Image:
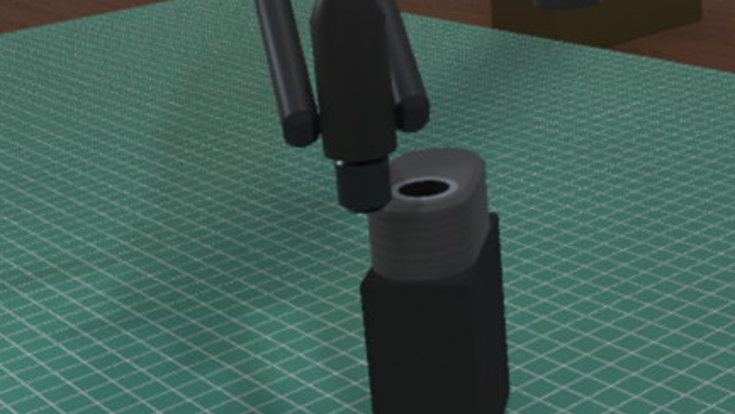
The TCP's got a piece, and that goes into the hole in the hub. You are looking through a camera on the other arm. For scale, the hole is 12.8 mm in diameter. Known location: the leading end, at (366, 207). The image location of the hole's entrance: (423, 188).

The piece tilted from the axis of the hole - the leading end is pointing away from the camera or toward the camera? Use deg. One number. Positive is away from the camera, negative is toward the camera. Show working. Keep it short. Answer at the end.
If it were straight, the piece would be seen about 70° from end-on
It's seen about 70° from end-on
Its top leans 70 - 70 = 0°
Answer: 0

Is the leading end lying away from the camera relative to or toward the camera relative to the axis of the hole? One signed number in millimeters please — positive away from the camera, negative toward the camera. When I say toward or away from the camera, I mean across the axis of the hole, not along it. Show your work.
Leading end at (366, 207), hole at (423, 188)
Gap along the axis ≈ 3.0 mm
Pushed straight in, it lands at (367, 219)
Its miss has a component of 25.3 px toward the camera
Scale that way ≈ 1.4 px/mm
Offset = 25.3 / 1.4 = 18.1 mm
Answer: -18.1

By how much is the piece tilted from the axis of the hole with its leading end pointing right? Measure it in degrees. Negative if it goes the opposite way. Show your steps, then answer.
Leading end at (366, 207)
30 mm back along its center line: (353, 82)
If it were straight, that would be at (353, 82)
The difference has a component of 0.0 px right
At about 4.47 px/mm, that's 0.0 / 4.47 = 0.0 mm
Its top leans asin(0.0 / 30) = 0° that way
Answer: 0
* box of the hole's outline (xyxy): [398, 180, 449, 197]
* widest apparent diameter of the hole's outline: 52 px
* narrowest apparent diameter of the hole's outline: 17 px
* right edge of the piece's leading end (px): (385, 205)
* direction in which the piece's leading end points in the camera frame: [0.06, 0.95, 0.30]
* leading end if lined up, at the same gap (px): (422, 177)
